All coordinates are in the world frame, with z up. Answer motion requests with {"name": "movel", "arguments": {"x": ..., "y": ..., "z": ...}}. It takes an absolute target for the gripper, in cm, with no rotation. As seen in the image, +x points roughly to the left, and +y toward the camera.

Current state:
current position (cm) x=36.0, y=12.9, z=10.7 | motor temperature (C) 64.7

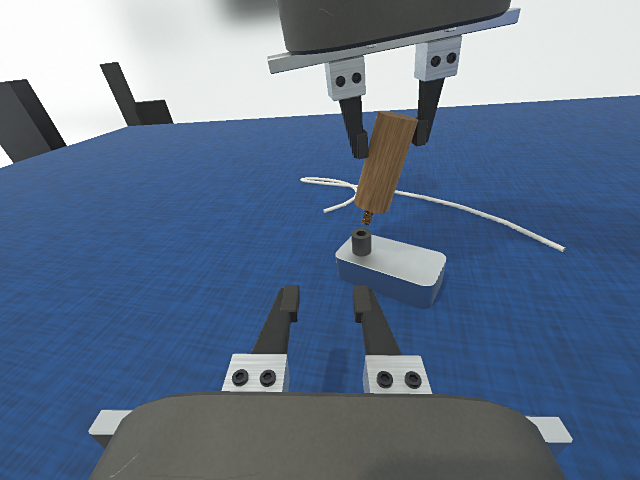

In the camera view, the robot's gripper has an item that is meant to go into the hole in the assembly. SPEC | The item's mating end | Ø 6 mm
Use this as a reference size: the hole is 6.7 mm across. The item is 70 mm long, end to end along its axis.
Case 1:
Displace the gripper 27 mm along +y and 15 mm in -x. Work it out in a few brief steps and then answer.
Now at x=36.0, y=12.9, z=10.7
Move by x=-1.5, y=2.7, z=0.0
x: 36.0 - 1.5 = 34.5
y: 12.9 + 2.7 = 15.6
z: 10.7 + 0.0 = 10.7
Final answer: {"name": "movel", "arguments": {"x": 34.5, "y": 15.6, "z": 10.7}}
